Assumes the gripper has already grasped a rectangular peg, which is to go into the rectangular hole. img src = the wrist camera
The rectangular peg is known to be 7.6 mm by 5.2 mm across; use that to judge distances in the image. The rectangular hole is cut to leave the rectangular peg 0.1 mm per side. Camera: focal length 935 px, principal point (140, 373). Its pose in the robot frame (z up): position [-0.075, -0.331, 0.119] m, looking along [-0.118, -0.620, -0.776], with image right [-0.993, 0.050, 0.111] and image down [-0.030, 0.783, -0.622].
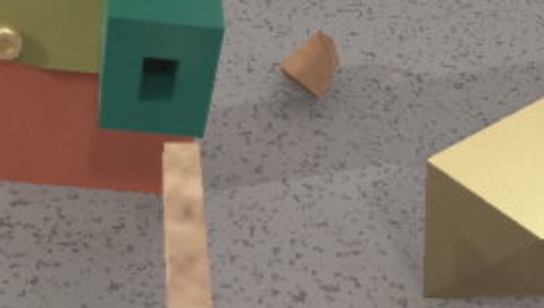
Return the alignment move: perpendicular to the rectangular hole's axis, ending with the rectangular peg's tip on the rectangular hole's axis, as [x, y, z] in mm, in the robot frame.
[4.2, -0.2, 7.6]

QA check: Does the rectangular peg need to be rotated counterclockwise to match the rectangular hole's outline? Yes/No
No

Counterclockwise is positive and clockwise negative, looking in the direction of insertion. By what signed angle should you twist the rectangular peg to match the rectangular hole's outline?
-6.4°

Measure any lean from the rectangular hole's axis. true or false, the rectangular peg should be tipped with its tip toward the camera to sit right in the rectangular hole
true

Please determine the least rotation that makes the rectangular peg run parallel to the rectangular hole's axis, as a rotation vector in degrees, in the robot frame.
[-4, 0, 0]

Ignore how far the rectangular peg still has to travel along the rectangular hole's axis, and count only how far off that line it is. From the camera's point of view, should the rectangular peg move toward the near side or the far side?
Toward the near side.

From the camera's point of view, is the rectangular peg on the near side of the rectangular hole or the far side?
The far side.
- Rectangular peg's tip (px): (180, 163)
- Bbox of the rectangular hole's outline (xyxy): [137, 56, 179, 104]
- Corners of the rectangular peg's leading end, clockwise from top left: (163, 142), (198, 141), (196, 183), (162, 183)
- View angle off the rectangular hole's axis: 33.9°
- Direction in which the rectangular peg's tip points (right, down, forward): [-0.01, -0.73, 0.68]

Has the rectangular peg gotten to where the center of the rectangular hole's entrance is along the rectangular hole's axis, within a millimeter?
No
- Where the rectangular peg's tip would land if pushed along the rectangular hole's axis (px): (178, 125)
